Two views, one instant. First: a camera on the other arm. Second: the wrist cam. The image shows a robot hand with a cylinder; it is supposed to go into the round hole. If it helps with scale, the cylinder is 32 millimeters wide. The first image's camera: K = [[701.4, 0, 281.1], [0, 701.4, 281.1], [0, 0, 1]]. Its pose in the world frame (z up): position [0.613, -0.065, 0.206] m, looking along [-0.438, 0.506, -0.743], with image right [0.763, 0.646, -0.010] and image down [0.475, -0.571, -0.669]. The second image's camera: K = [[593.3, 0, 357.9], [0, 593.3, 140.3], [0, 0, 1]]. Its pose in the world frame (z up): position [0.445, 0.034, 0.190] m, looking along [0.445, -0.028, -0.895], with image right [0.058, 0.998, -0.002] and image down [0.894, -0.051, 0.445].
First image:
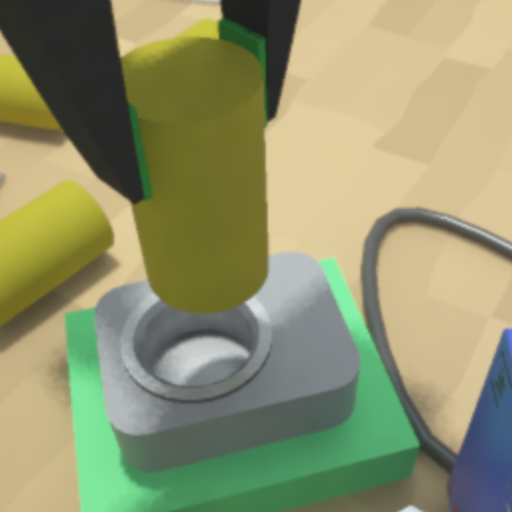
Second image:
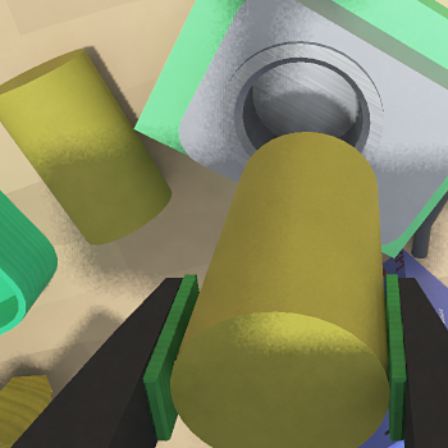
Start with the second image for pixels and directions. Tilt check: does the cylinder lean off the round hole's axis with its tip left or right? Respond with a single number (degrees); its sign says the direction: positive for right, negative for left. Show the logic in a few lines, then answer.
Tip at [309, 194]
50 mm back along its center line: [285, 363]
If it were straight, that would be at [284, 363]
The difference has a component of 0.7 px right
At about 6.45 px/mm, that's 0.7 / 6.45 = 0.1 mm
Its tail end leans asin(0.1 / 50) = 0° that way
So: 0
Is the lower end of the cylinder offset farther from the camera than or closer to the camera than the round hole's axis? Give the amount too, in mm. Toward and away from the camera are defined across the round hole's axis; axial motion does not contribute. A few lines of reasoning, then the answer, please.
The second image: tip at [309, 194], round hole at [302, 122]
The first image: tip at [208, 266], round hole at [196, 335]
Let g be the gap along the axis, d the offset away from the second image's camera, and s the offset to the right in the second image
s ≈ 4.8 mm
In the second image it looks 15.9 mm out along the axis: 0.43 g + 0.9 d - 0.03 s = 15.9
In the first image it looks 17.1 mm out along the axis: 0.62 g - 0.72 d + 0.31 s = 17.1
Solving: g = 29.5 mm, d = 3.7 mm
So: farther, 3.7 mm
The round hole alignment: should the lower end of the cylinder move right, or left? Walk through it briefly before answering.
Tip at [309, 194], round hole at [302, 122]
Gap along the axis ≈ 29.6 mm
Pushed straight in, it lands at [317, 137]
Its miss has a component of 17.5 px right
Scale that way ≈ 3.67 px/mm
Offset = 17.5 / 3.67 = 4.8 mm
So: left
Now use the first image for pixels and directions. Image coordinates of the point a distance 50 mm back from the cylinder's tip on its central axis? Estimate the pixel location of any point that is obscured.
[187, 102]
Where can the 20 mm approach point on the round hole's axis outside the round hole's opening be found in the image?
[189, 290]
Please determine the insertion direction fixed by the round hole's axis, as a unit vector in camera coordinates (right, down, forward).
[0.01, 0.67, 0.74]
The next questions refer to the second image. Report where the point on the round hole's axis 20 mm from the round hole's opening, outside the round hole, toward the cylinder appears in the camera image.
[295, 157]
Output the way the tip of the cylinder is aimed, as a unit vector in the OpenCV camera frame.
[0.00, -0.44, 0.90]
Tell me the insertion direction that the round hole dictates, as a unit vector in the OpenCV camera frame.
[0.00, -0.45, 0.90]
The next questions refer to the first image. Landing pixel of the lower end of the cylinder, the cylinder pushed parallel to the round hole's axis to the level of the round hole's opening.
[217, 335]
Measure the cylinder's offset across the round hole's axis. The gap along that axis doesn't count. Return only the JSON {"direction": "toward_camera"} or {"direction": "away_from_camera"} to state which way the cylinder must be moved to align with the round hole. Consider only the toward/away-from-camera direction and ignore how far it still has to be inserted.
{"direction": "away_from_camera"}
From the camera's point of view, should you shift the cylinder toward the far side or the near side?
The far side
